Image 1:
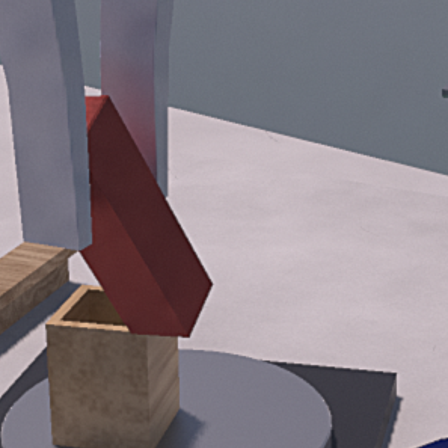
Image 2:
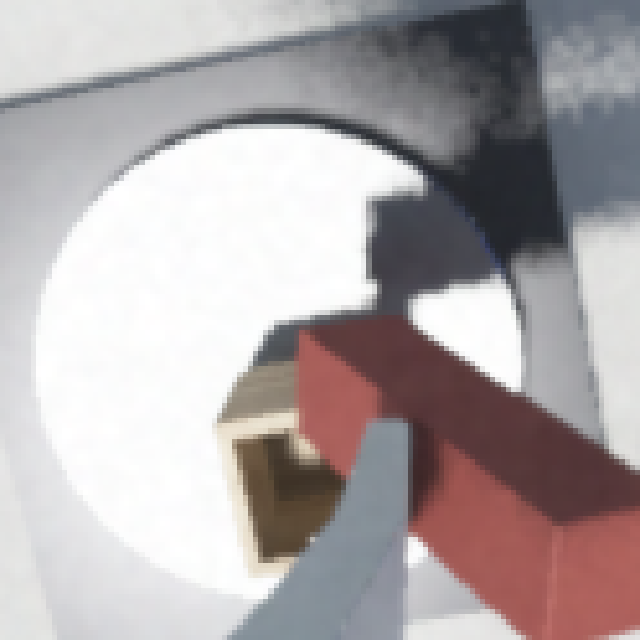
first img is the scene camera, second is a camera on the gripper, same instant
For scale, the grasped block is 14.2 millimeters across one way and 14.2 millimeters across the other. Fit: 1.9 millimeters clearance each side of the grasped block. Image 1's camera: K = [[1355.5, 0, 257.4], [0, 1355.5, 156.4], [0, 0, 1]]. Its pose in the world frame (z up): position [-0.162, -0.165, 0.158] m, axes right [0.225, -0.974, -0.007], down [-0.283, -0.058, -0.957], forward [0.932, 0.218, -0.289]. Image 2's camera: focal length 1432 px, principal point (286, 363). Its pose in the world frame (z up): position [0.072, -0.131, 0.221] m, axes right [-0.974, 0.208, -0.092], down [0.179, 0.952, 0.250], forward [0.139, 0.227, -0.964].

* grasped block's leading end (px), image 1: (173, 310)
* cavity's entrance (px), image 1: (112, 307)
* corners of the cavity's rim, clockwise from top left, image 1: (87, 289), (164, 295), (139, 327), (59, 320)
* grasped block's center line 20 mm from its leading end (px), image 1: (135, 247)
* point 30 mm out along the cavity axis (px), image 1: (107, 177)
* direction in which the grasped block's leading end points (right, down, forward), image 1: [0.33, 0.70, 0.63]
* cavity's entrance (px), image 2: (311, 491)
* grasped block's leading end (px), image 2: (346, 372)
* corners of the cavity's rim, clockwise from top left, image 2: (230, 439), (364, 415), (390, 542), (259, 564)
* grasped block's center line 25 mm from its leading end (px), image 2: (448, 450)
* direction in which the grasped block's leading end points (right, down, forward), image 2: [-0.42, -0.35, 0.84]
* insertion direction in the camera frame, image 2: [0.09, -0.25, 0.96]
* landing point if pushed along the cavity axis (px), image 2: (348, 363)
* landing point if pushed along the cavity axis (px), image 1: (173, 329)

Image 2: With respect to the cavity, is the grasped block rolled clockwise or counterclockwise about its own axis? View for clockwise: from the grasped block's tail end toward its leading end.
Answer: clockwise

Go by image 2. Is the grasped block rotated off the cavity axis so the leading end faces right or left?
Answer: left

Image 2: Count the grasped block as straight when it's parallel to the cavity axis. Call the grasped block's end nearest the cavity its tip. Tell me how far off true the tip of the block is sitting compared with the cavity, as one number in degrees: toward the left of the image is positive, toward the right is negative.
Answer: 31°

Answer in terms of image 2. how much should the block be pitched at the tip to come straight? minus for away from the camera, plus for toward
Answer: -2°

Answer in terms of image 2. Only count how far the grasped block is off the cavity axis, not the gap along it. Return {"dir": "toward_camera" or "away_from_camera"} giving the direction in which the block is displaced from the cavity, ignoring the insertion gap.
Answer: {"dir": "toward_camera"}

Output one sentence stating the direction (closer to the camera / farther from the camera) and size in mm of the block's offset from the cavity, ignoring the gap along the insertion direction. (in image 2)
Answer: The block is 18.3 mm closer to the camera.

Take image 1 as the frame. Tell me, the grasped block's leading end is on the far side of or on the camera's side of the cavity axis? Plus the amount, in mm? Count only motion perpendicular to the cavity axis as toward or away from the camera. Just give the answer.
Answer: 13.1 mm to the camera's side
